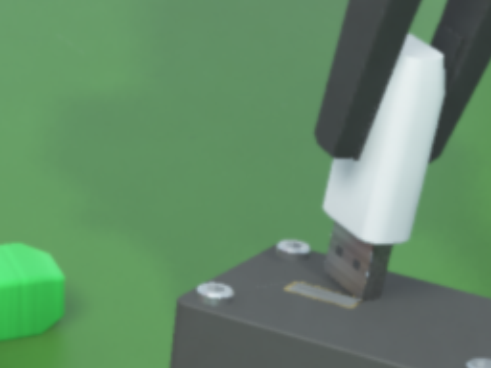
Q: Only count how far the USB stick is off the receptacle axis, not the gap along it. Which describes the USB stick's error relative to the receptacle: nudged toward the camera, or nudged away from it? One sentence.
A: It's nudged away from the camera.
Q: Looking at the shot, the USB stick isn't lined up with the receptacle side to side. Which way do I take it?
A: Left
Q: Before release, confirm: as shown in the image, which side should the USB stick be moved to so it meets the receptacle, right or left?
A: Left
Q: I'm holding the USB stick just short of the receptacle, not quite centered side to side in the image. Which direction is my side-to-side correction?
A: Leftward.
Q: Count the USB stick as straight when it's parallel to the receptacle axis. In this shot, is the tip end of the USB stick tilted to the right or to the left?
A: It's tilted to the left.
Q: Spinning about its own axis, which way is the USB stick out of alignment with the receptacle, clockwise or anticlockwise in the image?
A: It's out clockwise.
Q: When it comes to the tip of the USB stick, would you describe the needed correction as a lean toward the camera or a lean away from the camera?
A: Toward
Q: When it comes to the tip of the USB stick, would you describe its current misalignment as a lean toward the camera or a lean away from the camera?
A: Away
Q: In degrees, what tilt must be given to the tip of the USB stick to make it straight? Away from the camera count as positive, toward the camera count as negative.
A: -6°
